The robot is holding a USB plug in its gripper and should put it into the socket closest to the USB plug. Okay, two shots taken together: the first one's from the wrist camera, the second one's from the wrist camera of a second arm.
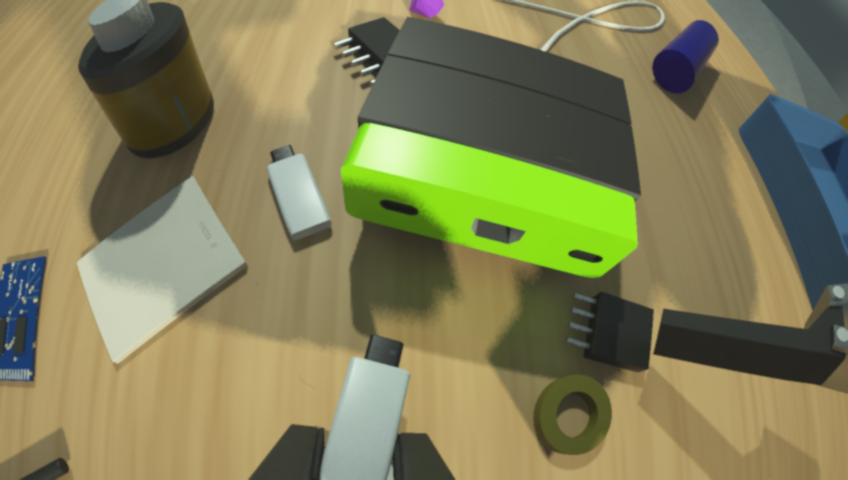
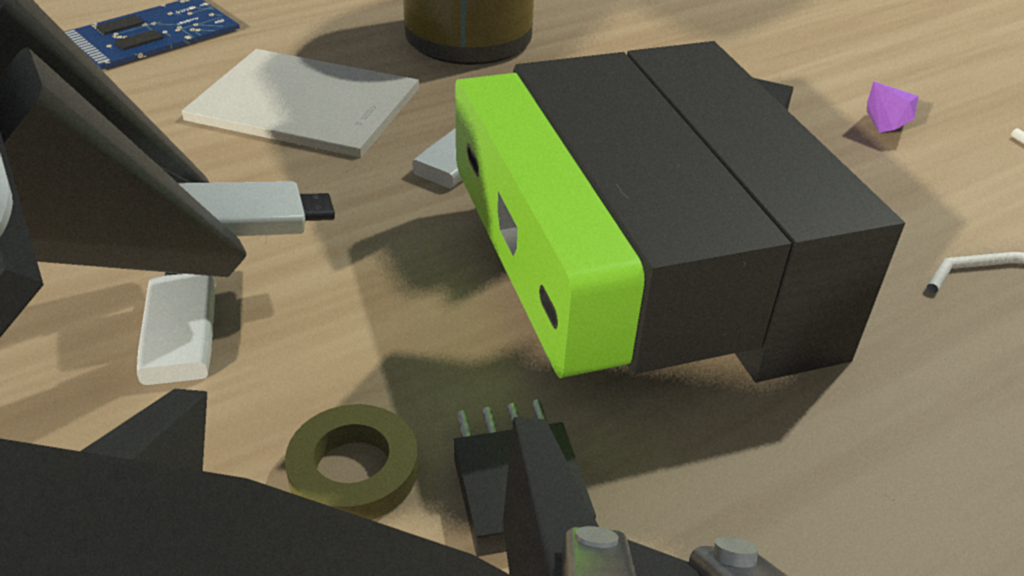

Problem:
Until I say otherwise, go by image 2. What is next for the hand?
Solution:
Tilt the USB plug's back end 7 degrees toward the bottom of the picture and 6 degrees to the far side, pivoting on its tip. Twist it 3 degrees counterclockwise, as seen from its back end. Shift the USB plug 5.9 mm toward the top of the picture and 3.2 mm to the far side. Then guide it straight in.
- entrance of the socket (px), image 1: [399, 207]
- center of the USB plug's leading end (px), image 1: [387, 339]
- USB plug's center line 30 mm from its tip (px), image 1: [356, 462]
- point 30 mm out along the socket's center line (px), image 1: [367, 313]
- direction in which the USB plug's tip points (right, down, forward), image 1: [0.19, -0.78, 0.60]
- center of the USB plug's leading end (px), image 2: [331, 206]
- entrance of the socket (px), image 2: [472, 159]
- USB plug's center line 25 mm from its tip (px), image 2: [213, 209]
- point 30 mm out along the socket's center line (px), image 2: [344, 177]
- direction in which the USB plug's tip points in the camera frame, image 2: [0.93, -0.06, 0.36]
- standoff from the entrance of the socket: 34.1 mm
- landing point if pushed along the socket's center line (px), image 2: [479, 184]
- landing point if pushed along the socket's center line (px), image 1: [419, 218]
